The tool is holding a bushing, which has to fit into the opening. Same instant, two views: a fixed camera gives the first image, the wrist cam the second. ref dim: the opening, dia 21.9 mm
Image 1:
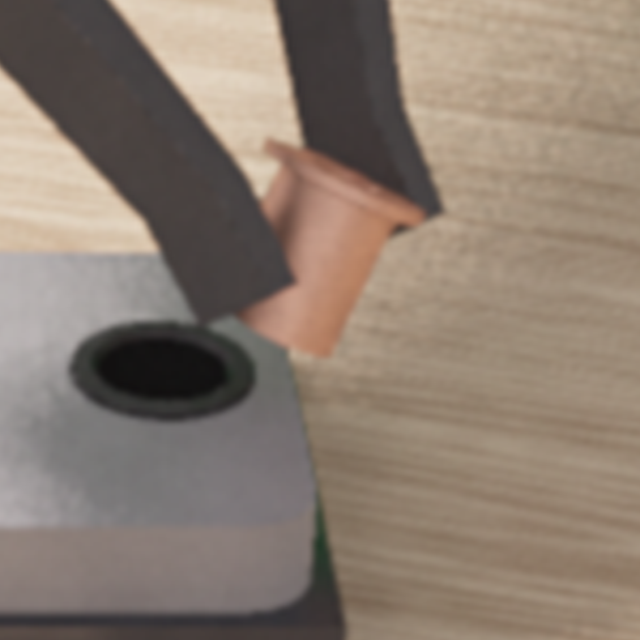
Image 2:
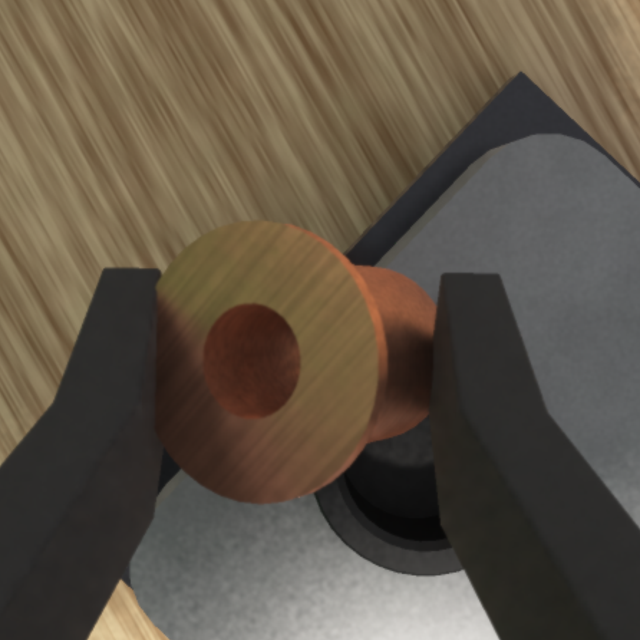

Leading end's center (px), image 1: (272, 329)
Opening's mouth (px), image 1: (163, 364)
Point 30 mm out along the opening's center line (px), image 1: (172, 200)
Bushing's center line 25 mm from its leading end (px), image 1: (339, 189)
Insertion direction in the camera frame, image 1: [-0.05, 0.93, 0.36]
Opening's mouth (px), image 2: (425, 462)
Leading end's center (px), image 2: (369, 352)
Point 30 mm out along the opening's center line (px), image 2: (458, 528)
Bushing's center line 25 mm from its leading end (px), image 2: (263, 359)
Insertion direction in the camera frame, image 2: [0.04, -0.03, 1.00]
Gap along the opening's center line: 10.1 mm
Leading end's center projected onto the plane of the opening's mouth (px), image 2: (364, 342)
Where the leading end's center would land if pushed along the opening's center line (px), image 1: (268, 383)
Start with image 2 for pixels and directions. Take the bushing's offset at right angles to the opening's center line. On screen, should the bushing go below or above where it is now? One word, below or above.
below
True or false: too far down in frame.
False
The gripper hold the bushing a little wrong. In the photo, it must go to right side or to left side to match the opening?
Right side
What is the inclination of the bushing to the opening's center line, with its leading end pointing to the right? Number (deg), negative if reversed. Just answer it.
+29
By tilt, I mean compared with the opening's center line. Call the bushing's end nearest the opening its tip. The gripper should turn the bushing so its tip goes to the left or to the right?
So the tip goes to the left.
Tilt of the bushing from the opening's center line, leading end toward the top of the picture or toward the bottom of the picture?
Down
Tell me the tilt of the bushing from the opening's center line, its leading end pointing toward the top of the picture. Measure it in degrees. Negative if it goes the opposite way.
-5
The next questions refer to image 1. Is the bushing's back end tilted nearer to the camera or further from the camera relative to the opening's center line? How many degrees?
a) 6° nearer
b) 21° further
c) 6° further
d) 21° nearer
b
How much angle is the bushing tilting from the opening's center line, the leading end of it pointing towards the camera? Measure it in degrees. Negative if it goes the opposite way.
+21
